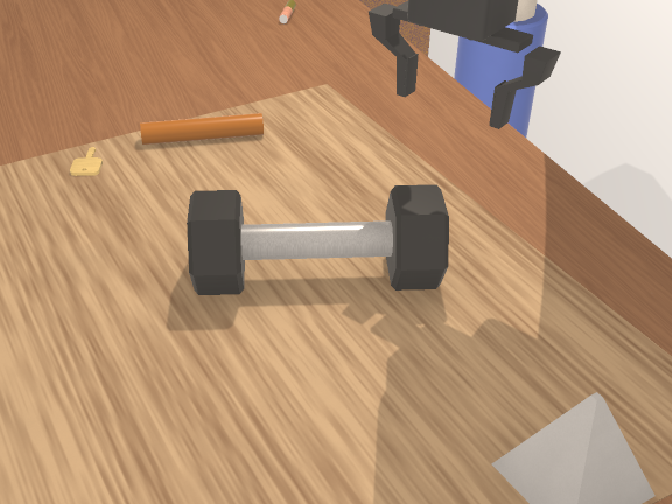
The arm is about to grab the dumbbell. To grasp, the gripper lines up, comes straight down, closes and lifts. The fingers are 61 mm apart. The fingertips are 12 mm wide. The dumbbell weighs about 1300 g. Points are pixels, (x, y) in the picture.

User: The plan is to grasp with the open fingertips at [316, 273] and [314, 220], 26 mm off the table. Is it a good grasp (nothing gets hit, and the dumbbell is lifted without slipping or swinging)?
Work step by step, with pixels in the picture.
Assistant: Way in: clear.
The fingers overlap it by 16 mm from their tips.
Width at the pads: 23 mm
Once gripped, the pads press on it head-on.
Weight: about 1300 g
Center of mass: [316, 240], 1 mm horizontally from the middle of where it's gripped
The pads can hold that.
Answer: Yes.
